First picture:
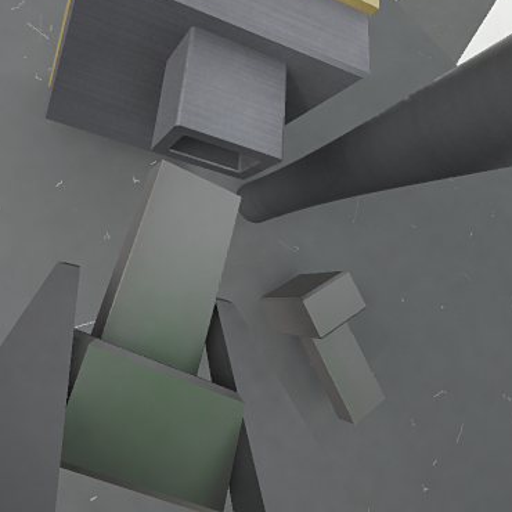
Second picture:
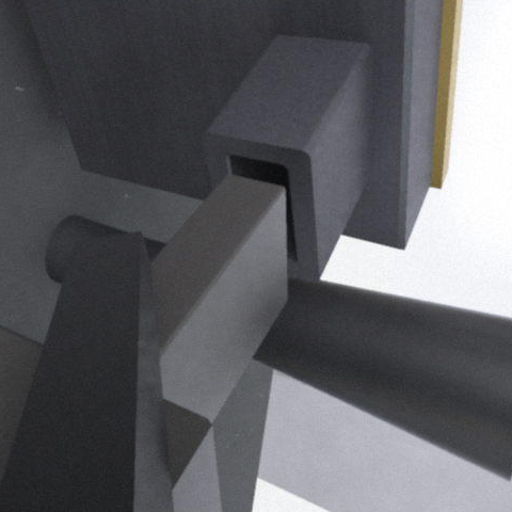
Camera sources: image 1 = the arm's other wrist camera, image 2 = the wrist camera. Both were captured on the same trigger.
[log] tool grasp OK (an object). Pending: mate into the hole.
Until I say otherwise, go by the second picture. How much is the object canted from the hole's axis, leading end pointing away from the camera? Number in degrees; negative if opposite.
+8

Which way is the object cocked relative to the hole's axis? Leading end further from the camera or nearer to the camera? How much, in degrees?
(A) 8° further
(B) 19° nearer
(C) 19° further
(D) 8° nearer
A

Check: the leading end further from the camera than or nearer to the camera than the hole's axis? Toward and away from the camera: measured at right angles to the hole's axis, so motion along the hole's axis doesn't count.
nearer

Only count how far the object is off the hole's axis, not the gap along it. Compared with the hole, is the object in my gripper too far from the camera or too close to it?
It's too close to the camera.
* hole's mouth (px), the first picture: (213, 155)
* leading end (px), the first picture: (194, 183)
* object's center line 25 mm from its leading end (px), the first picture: (158, 302)
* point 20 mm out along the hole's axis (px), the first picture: (203, 239)
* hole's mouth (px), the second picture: (262, 210)
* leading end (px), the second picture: (257, 239)
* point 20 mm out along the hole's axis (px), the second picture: (200, 316)
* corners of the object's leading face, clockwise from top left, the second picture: (226, 173), (285, 187), (287, 301), (234, 284)
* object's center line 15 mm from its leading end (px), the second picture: (202, 315)
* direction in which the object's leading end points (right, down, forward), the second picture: [0.56, -0.49, 0.66]
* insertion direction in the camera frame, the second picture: [0.53, -0.62, 0.58]
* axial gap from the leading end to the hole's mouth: 10 mm
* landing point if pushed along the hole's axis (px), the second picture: (287, 187)
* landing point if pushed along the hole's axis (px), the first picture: (200, 141)

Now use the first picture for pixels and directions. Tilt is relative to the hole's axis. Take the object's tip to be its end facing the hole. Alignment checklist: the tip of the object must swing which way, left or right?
left

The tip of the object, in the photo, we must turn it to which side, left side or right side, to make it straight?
left

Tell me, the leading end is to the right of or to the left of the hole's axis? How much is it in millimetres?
left, 3 mm
